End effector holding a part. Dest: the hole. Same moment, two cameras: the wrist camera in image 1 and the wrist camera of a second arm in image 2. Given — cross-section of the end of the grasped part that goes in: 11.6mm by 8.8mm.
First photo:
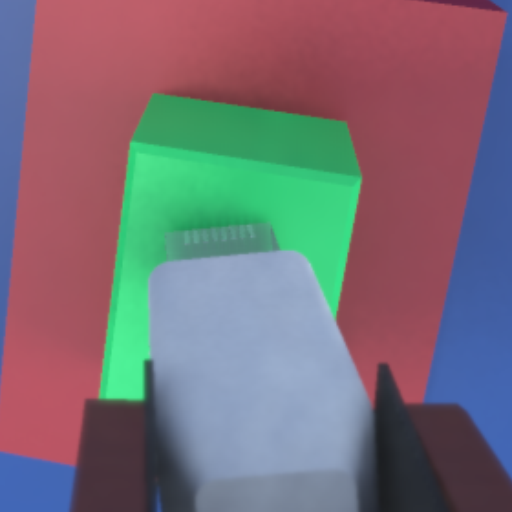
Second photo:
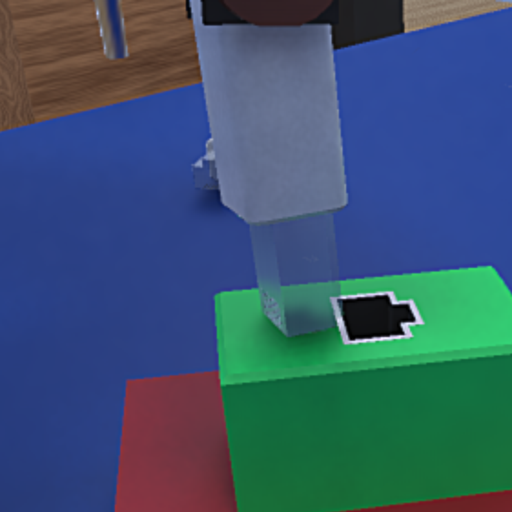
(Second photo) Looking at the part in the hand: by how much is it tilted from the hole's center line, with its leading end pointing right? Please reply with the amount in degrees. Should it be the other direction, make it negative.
+3
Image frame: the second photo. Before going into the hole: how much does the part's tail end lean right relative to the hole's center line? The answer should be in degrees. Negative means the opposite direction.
-3
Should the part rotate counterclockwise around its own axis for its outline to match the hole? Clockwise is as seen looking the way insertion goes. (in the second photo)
no
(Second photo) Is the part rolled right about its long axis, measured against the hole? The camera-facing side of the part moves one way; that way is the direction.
yes
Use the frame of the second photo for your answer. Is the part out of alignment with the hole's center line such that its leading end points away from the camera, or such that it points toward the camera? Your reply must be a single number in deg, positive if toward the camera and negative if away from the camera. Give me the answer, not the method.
+7
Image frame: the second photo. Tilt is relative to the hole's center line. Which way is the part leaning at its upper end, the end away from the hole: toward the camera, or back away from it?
Back away from it
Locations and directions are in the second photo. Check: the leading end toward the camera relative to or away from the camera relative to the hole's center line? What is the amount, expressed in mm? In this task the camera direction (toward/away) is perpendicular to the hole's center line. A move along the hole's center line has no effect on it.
toward, 1.8 mm
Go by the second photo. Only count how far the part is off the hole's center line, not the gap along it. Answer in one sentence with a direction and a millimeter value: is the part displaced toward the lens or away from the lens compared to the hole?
It is displaced 1.8 mm toward the lens.
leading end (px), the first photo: (219, 254)
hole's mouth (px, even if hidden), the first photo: (214, 330)
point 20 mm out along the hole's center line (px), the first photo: (202, 433)
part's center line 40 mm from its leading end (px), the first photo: (267, 477)
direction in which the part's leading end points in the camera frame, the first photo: [0.01, -0.21, 0.98]
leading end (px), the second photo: (298, 320)
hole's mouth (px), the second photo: (369, 316)
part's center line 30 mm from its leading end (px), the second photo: (267, 79)
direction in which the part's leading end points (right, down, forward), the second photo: [0.09, 0.88, 0.46]
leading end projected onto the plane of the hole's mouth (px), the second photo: (298, 326)
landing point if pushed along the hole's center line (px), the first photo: (220, 251)
